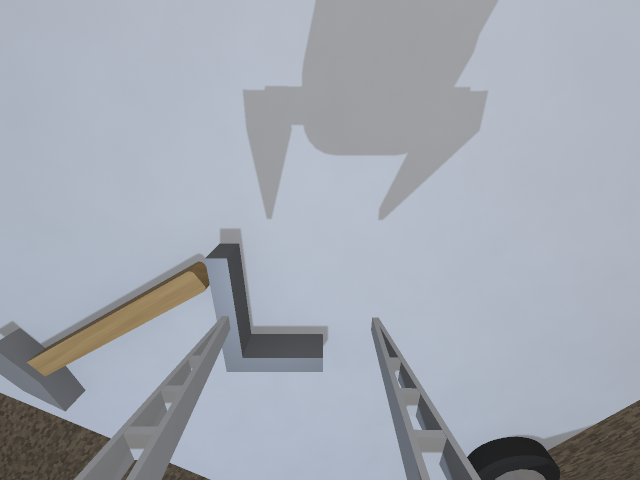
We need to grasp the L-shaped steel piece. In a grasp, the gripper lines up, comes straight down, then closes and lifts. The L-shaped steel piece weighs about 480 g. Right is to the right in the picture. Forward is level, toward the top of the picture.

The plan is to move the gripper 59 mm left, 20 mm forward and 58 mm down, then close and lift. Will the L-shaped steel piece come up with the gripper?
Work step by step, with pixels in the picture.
Open fingertips: (169, 241) and (271, 242)
Their height above the table: 16 mm
Way in: clear.
Between the pads: nothing. They close 4 mm to the side of it.
Answer: No.
